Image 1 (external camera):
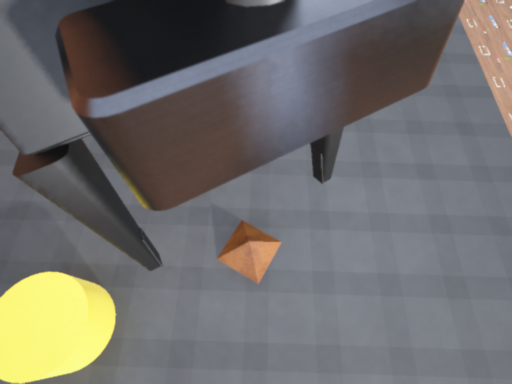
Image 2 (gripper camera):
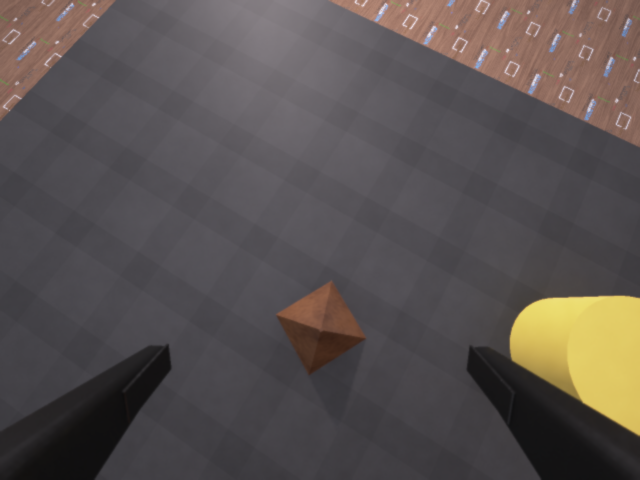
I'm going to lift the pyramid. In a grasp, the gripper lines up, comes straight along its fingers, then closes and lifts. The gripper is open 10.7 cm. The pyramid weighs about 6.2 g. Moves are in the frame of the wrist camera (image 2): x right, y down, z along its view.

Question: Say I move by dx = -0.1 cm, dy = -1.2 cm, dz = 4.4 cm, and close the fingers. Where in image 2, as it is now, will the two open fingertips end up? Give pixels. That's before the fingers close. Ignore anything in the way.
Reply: (212, 298) and (422, 299)

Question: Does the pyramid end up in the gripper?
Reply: No.

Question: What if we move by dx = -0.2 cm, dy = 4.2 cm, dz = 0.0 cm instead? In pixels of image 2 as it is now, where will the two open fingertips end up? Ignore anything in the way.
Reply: (165, 473) and (462, 474)

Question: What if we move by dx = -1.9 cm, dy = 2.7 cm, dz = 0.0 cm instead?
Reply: (116, 432) and (414, 433)
